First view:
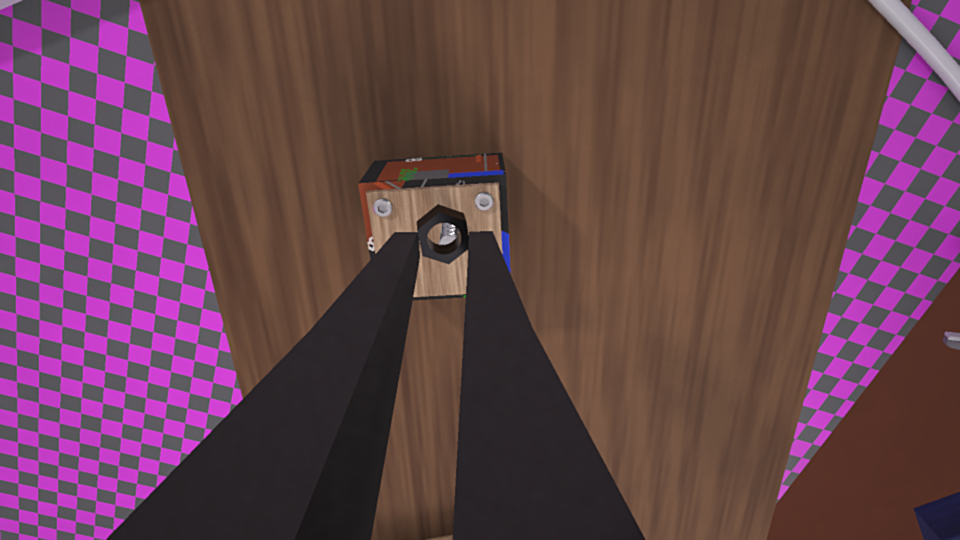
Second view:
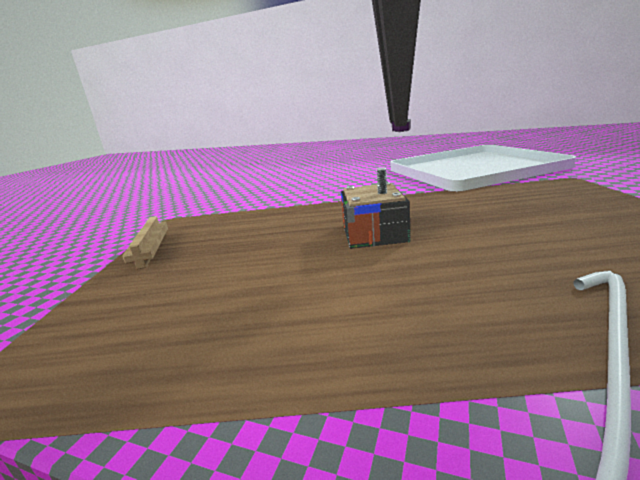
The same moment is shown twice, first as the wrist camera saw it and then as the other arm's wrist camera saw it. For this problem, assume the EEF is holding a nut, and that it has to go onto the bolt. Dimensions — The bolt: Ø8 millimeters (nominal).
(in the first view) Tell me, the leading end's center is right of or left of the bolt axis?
left
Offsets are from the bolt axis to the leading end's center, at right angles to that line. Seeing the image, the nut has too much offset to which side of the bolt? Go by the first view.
The left
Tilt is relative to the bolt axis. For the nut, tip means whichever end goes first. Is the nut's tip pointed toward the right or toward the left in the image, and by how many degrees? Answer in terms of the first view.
Toward the left, 6.9°
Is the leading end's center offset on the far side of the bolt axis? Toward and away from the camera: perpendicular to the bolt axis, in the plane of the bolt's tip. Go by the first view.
no
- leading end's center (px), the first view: (442, 229)
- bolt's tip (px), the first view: (450, 246)
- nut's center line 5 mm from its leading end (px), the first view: (443, 236)
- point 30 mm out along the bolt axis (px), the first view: (445, 287)
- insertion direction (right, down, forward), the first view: [-0.01, -0.42, 0.91]
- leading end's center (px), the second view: (401, 130)
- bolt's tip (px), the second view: (381, 168)
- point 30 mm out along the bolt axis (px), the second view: (379, 128)
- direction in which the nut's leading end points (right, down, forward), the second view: [0.11, 0.87, 0.48]
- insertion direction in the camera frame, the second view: [0.10, 0.92, 0.38]
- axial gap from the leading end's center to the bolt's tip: 27 mm
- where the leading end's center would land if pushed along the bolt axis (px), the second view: (402, 166)
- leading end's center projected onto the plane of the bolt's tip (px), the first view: (447, 199)
